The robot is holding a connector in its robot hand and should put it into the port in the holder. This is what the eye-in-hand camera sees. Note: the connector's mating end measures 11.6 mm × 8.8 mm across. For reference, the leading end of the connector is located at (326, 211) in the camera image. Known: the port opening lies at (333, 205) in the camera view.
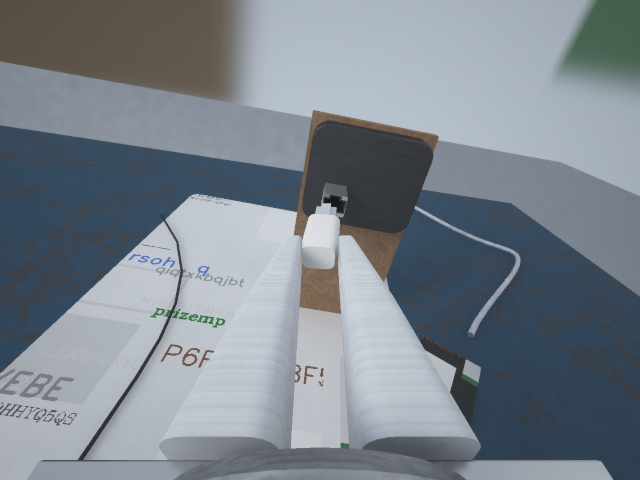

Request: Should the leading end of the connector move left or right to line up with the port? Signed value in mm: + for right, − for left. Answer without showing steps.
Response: 4.3

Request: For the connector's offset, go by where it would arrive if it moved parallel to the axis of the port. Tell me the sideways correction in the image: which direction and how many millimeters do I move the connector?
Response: Right, 4.3 mm

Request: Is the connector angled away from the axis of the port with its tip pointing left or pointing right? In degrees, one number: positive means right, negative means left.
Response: 3.9

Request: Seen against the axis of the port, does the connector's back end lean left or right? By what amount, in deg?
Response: 3.9° left

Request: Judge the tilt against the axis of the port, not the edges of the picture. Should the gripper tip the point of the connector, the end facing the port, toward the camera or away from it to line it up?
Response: Away from it

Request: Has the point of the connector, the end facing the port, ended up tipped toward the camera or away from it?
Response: Toward the camera

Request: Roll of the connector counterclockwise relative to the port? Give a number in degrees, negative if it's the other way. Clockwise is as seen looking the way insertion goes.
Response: 9.9

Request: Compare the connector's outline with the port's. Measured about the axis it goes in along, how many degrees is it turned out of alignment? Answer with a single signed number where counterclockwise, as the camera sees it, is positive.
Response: +9.9 degrees
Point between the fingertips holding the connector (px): (320, 245)
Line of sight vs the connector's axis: 30.3°
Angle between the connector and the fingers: 6.4°
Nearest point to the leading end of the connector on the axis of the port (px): (333, 211)
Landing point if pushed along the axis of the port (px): (327, 205)
